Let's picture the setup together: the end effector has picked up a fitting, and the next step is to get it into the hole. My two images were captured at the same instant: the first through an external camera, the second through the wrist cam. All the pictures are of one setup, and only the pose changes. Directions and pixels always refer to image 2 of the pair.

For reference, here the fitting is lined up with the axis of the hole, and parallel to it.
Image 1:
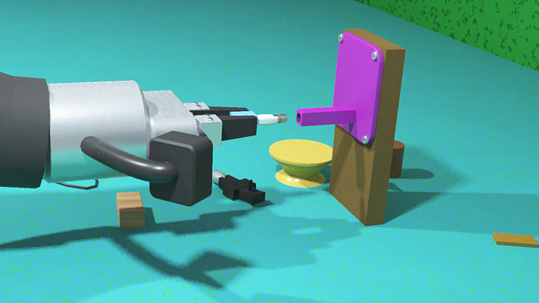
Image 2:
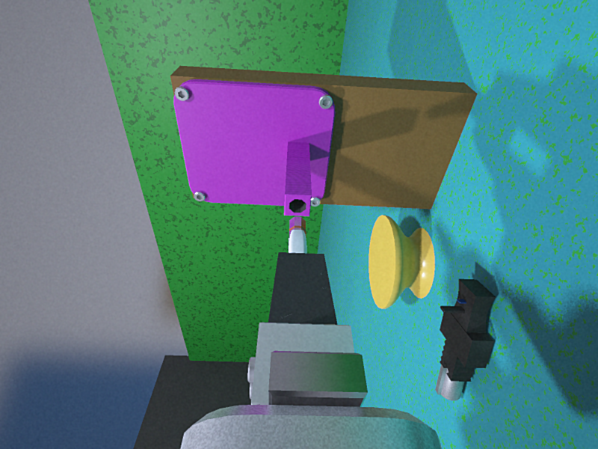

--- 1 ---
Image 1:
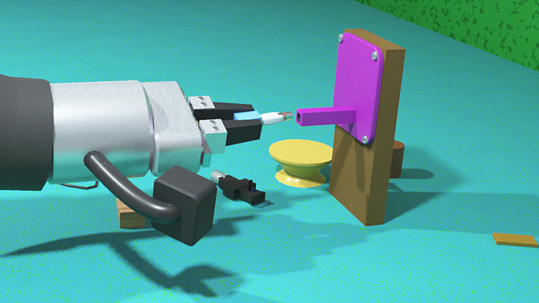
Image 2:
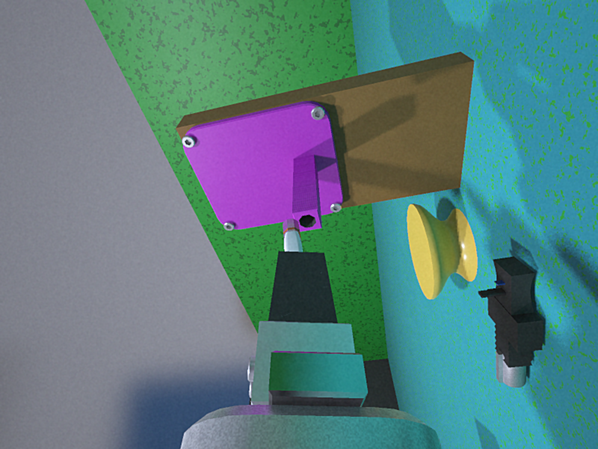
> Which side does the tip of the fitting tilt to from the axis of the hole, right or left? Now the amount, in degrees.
5 degrees left
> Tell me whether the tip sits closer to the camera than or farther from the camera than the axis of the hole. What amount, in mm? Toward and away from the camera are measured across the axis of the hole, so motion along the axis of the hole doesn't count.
7.1 mm closer
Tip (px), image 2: (290, 224)

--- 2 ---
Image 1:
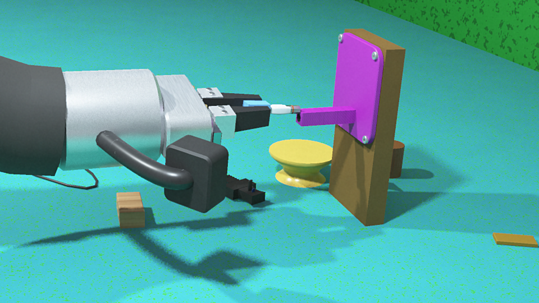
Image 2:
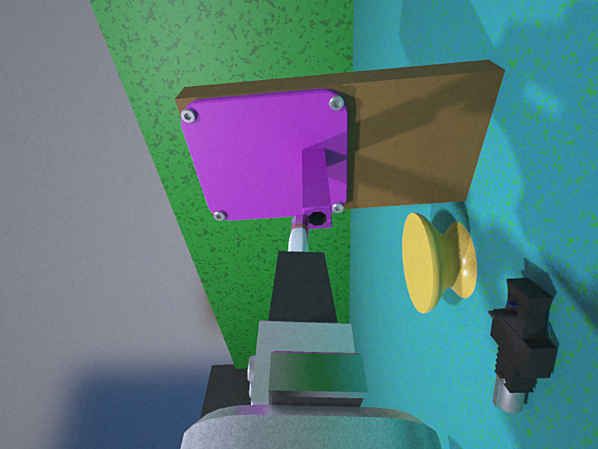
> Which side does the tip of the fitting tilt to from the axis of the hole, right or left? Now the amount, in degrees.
2 degrees right
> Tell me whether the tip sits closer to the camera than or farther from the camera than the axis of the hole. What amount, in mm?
0.3 mm farther
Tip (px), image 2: (300, 220)

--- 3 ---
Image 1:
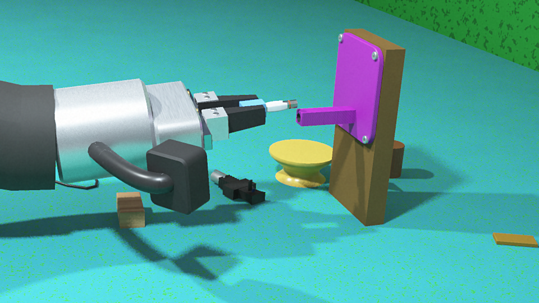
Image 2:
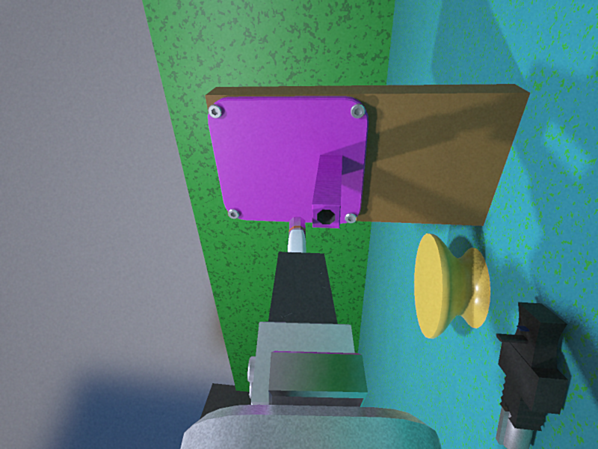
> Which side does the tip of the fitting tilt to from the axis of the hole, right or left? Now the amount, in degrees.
7 degrees left
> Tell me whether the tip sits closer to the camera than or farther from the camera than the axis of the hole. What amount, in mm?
3.3 mm farther
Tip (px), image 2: (297, 222)

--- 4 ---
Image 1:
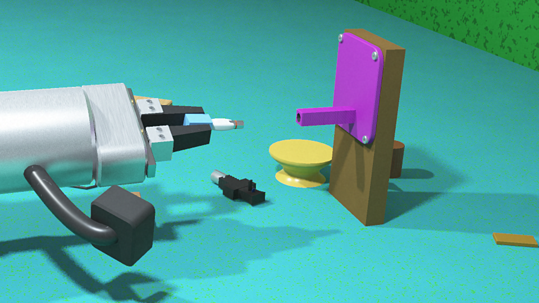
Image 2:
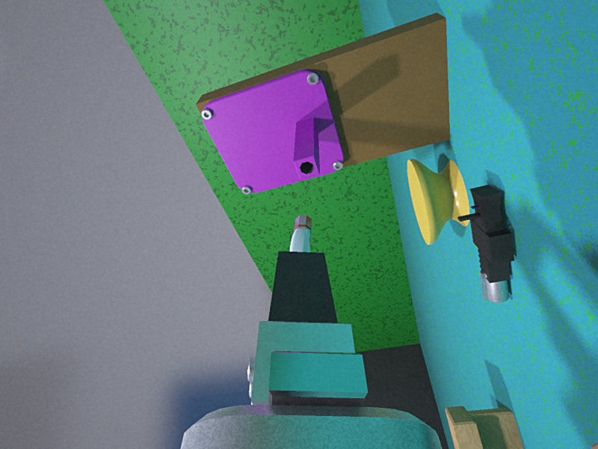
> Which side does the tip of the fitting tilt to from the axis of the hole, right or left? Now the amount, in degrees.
4 degrees right
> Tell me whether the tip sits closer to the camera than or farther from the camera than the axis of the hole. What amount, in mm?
5.7 mm closer
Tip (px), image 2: (303, 220)

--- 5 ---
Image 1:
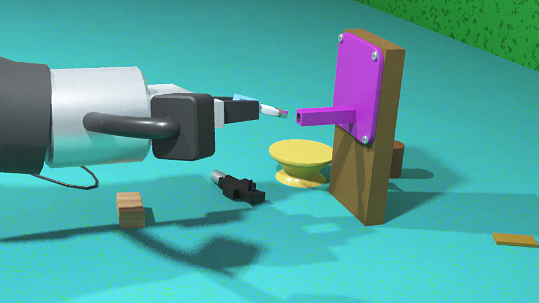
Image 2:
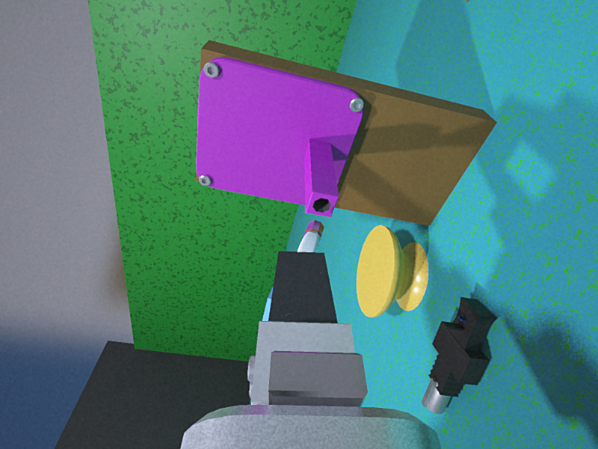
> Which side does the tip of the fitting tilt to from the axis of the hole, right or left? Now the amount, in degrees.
15 degrees right
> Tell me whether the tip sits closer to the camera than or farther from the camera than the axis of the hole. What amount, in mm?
3.4 mm farther
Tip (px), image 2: (316, 226)
